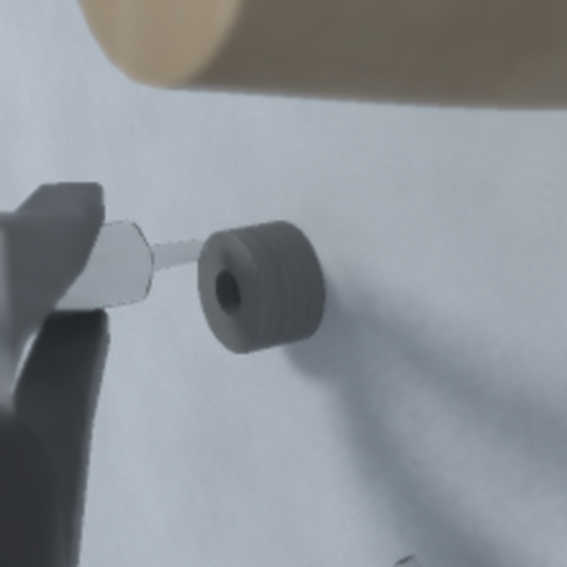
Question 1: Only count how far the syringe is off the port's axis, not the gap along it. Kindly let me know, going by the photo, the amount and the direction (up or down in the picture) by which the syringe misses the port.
Up, 8.3 mm
